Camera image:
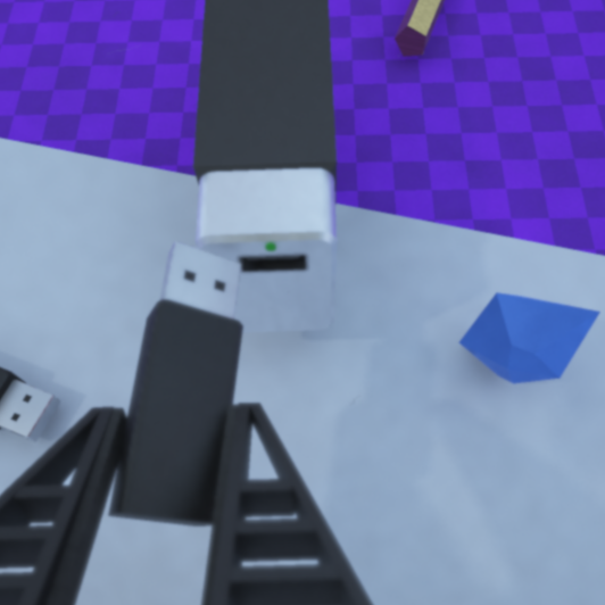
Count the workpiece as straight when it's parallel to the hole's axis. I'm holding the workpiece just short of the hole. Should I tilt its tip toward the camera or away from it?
Away from the camera.
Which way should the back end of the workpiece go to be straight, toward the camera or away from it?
Toward the camera, by 3.8°.
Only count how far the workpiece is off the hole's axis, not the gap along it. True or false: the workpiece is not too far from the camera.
True
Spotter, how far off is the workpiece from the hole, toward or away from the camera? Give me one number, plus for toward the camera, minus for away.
+4.3 mm
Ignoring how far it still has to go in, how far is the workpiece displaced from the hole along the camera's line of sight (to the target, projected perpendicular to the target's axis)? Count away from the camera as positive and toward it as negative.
-4.3 mm
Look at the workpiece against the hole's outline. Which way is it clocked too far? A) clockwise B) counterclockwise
A
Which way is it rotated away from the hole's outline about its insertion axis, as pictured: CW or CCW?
CW
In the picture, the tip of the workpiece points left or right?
right
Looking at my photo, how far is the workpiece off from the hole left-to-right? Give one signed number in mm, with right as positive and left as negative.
-12.2 mm
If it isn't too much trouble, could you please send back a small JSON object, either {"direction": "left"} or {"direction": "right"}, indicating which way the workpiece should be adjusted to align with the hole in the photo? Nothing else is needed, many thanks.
{"direction": "right"}
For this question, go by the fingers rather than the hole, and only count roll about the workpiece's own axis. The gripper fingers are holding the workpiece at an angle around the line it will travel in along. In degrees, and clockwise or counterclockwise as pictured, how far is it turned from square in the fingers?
30.3 degrees, clockwise
